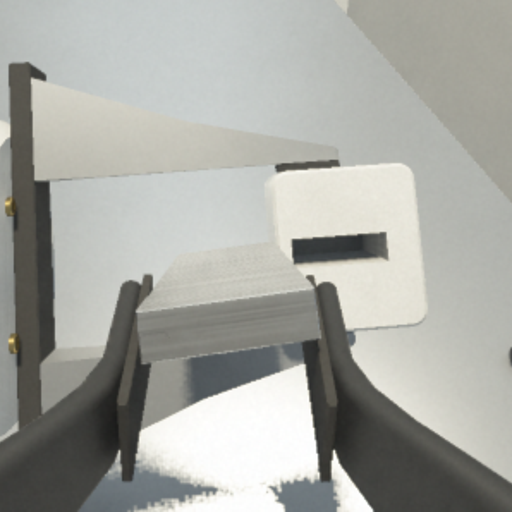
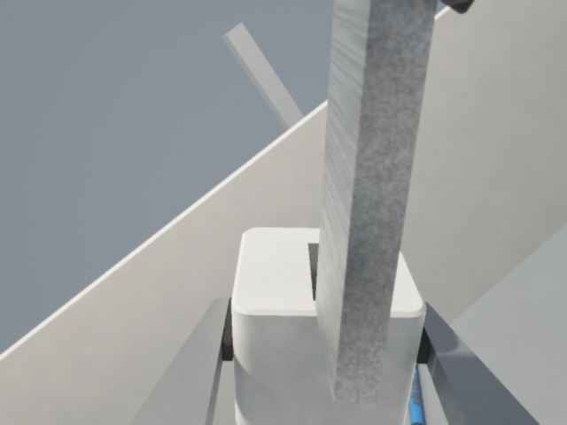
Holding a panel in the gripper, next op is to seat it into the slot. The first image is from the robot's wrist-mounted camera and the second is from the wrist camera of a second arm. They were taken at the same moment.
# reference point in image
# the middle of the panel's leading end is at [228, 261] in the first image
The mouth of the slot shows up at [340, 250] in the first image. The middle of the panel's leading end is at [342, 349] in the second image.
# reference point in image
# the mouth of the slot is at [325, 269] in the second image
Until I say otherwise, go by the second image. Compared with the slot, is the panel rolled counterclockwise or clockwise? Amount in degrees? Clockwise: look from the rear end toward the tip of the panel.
Counterclockwise, 3 deg
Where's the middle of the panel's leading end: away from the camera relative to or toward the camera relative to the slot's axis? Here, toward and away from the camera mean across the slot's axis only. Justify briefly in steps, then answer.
Tip at [342, 349], slot at [325, 269]
Gap along the axis ≈ 1.9 mm
Pushed straight in, it lands at [341, 357]
Its miss has a component of 84.3 px toward the camera
Scale that way ≈ 2.95 px/mm
Offset = 84.3 / 2.95 = 28.6 mm
=> Toward
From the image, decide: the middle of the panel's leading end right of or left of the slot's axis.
Right
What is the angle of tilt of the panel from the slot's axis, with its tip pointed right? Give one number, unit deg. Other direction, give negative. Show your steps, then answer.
Tip at [342, 349]
50 mm back along its center line: [370, 58]
If it were straight, that would be at [370, 58]
The difference has a component of 0.0 px left
At about 7.67 px/mm, that's 0.0 / 7.67 = 0.0 mm
Its rear end leans asin(0.0 / 50) = 0° that way
=> 0
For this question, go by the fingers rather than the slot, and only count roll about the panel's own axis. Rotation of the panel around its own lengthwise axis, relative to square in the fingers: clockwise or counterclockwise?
Counterclockwise
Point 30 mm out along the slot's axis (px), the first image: [363, 262]
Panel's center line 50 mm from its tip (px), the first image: [228, 291]
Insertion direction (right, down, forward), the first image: [-0.02, 0.13, 0.99]
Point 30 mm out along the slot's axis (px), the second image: [334, 148]
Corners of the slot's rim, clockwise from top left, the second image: [307, 242], [336, 243], [348, 301], [313, 300]
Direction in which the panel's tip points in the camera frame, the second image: [-0.02, 0.90, 0.44]
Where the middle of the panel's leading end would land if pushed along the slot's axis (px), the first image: [228, 260]
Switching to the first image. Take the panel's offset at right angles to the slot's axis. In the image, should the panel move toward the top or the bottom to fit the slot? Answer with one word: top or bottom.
top
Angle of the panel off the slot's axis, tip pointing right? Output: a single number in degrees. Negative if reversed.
0
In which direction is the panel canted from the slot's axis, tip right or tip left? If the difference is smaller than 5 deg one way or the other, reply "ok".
ok
